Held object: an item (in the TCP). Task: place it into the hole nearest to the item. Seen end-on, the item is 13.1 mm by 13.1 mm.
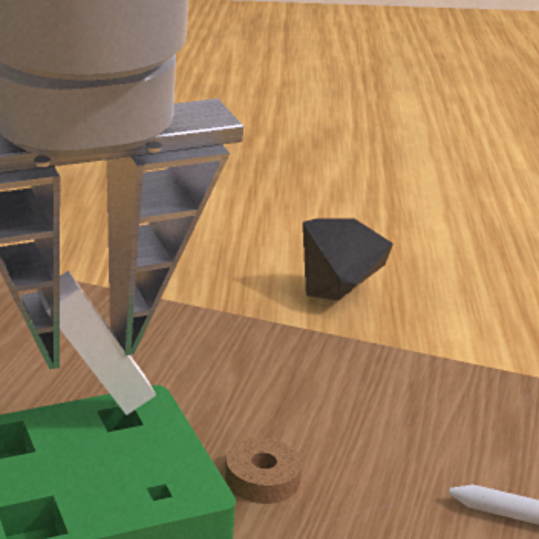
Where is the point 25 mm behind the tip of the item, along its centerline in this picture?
[103, 351]

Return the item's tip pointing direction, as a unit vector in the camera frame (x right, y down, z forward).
[0.46, 0.63, 0.63]

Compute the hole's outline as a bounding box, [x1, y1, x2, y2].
[96, 403, 143, 432]

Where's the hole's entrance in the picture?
[120, 417]

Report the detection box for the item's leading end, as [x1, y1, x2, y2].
[115, 375, 156, 415]

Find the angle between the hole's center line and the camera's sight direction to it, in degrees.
53

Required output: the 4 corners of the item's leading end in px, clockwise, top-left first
[115, 394], [144, 375], [156, 395], [126, 415]

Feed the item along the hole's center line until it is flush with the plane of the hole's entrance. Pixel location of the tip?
[135, 416]

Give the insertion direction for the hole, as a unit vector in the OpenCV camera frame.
[0.00, 0.83, 0.56]

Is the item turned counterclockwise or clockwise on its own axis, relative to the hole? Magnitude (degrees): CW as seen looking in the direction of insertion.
0°

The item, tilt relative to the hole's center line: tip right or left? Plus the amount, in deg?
27° right

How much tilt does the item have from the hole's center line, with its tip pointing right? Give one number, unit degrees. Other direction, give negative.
27

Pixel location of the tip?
[135, 394]

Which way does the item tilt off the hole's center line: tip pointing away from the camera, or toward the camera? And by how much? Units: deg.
11° away

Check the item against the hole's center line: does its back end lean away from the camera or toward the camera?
Toward

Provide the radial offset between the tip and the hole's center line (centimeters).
0.59

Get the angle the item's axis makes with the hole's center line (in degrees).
29
